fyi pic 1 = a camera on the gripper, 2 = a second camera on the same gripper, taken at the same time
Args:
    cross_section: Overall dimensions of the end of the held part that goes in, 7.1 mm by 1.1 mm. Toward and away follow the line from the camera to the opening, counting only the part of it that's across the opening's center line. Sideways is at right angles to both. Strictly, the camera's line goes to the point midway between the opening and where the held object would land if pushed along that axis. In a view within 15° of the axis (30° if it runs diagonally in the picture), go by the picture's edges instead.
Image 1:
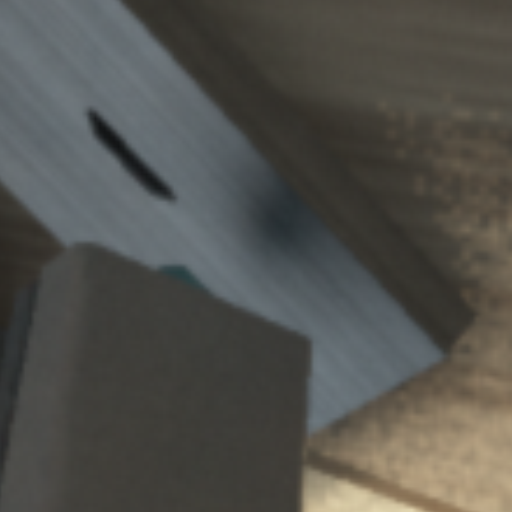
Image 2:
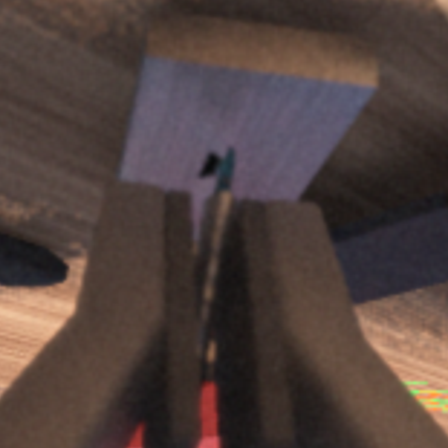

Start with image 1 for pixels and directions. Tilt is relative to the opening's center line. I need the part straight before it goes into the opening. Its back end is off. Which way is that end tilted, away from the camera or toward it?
Toward the camera.

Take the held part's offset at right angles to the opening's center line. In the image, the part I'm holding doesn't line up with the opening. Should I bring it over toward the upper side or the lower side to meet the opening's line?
upper
